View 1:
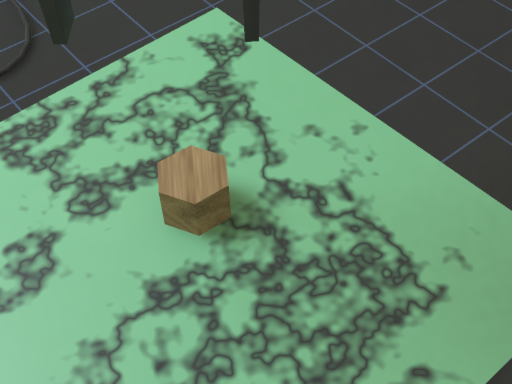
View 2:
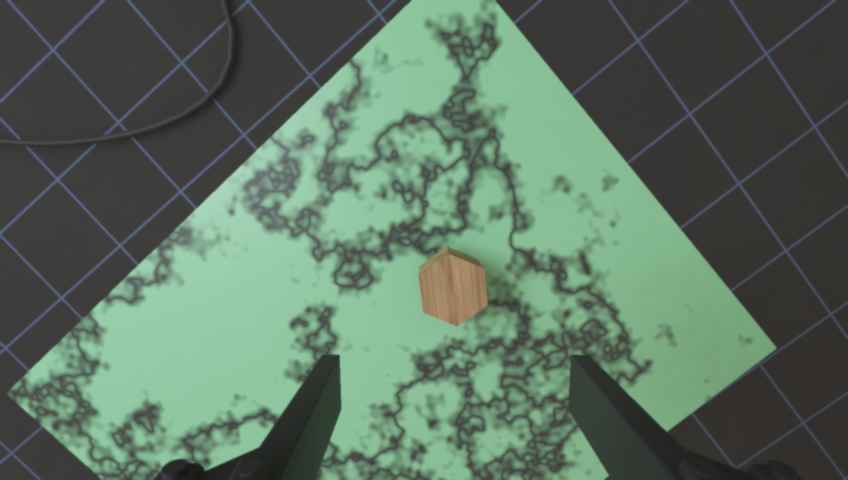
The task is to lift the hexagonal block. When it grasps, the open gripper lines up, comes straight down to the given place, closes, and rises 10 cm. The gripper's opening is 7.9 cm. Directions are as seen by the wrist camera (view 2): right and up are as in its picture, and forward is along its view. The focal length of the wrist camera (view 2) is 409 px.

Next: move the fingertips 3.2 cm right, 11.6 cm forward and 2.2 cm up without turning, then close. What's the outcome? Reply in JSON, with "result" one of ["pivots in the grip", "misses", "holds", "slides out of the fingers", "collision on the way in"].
{"result": "collision on the way in"}

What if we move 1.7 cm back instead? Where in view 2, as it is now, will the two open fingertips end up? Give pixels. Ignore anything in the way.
(329, 402) and (589, 402)

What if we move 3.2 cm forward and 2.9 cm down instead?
(356, 424) and (542, 425)

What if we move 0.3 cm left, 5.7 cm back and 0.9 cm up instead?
(272, 435) and (656, 436)

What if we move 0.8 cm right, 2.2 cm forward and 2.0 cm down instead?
(371, 412) and (569, 413)
